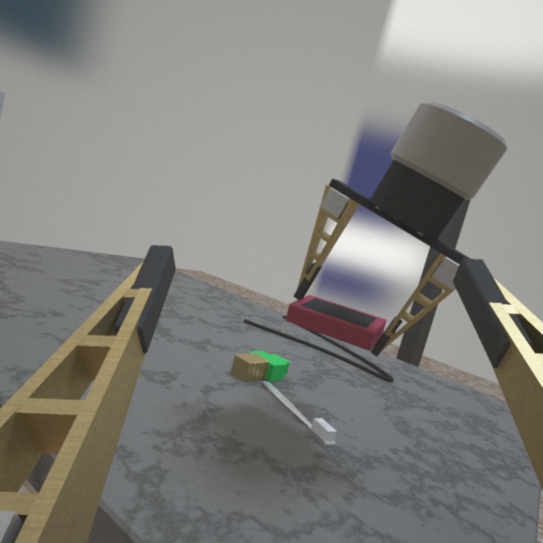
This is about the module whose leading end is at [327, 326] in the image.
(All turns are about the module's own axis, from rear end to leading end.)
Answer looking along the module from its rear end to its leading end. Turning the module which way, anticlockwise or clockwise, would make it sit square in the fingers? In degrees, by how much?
18° anticlockwise
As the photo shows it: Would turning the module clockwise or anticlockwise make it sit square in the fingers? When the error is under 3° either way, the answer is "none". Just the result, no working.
Clockwise
